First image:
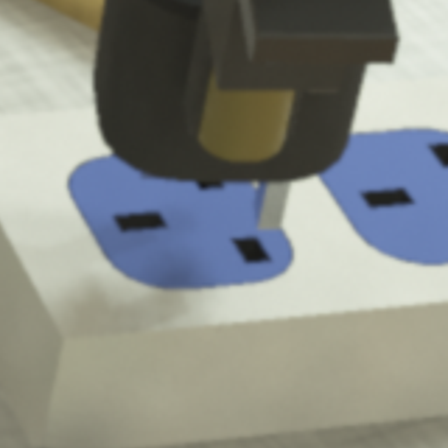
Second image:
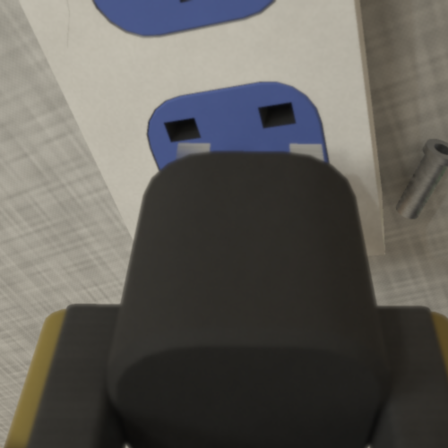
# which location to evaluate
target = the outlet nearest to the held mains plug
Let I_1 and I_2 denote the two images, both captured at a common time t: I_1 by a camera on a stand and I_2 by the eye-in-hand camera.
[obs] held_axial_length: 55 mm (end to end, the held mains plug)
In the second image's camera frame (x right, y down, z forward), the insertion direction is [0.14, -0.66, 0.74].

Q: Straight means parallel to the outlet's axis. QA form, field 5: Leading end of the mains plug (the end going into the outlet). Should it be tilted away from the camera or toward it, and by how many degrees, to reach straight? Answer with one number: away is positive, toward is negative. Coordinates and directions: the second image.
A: 2°
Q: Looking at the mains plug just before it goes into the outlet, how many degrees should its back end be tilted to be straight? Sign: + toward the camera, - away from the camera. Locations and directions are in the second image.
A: +2°
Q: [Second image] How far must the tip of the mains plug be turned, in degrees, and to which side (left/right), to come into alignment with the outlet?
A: 8 degrees, right
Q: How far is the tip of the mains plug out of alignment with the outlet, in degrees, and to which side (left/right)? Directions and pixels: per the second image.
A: 8 degrees, left
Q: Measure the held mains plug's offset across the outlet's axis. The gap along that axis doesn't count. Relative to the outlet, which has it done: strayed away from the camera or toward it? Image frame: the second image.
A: toward
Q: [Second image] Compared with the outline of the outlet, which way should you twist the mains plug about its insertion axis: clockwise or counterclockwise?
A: Twist it counterclockwise.
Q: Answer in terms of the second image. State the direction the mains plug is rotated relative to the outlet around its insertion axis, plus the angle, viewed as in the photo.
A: clockwise, 15°
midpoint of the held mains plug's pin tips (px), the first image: (205, 174)
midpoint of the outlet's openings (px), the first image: (179, 217)
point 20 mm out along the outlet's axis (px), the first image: (200, 128)
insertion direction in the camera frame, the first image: [-0.03, 0.76, 0.64]
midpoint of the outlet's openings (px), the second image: (239, 159)
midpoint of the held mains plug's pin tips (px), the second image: (249, 187)
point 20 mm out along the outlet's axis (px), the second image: (224, 211)
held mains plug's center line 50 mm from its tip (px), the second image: (248, 395)
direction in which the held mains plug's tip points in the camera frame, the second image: [0.00, -0.72, 0.70]
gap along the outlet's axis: 13.1 mm
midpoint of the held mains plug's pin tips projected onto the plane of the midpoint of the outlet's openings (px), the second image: (257, 155)
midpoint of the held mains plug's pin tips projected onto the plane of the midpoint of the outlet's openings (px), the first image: (190, 232)
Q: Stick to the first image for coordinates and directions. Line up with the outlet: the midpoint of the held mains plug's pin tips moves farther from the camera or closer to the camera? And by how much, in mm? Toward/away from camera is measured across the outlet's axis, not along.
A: farther, 3.7 mm
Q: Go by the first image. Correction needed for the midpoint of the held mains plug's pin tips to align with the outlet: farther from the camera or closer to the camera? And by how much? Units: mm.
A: farther, 3.7 mm
